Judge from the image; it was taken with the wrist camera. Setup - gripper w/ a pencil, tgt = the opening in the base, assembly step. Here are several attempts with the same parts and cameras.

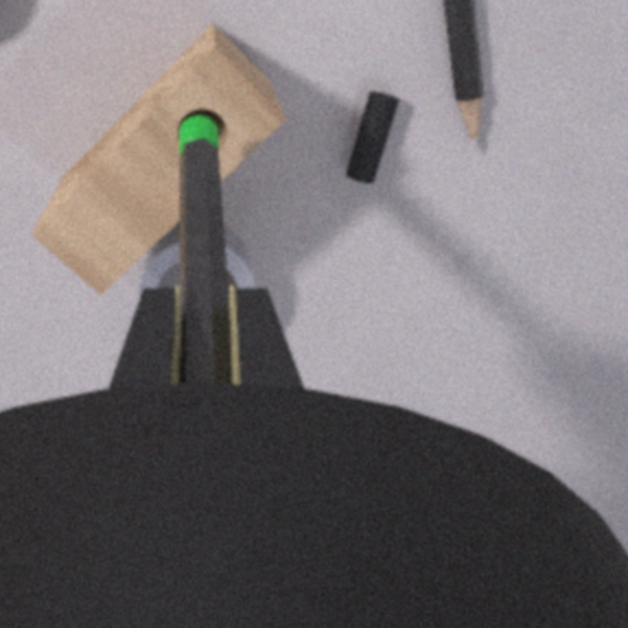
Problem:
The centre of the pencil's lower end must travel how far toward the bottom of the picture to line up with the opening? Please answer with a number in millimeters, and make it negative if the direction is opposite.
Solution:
4.5
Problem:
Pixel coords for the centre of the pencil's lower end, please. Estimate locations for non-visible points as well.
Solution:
(198, 130)
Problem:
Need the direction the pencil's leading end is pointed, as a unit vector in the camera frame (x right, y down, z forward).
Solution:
[0.00, -0.60, 0.80]

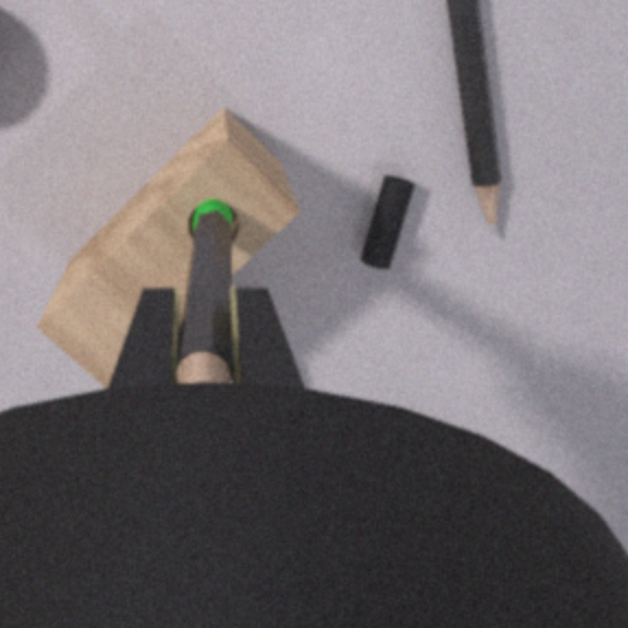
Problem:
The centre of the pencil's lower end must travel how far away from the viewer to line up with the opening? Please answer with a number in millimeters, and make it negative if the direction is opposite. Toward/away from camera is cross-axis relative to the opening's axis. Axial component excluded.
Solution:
2.8
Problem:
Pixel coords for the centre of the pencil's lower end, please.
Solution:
(213, 215)
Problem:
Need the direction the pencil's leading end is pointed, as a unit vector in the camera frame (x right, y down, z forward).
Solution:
[0.06, -0.27, 0.96]
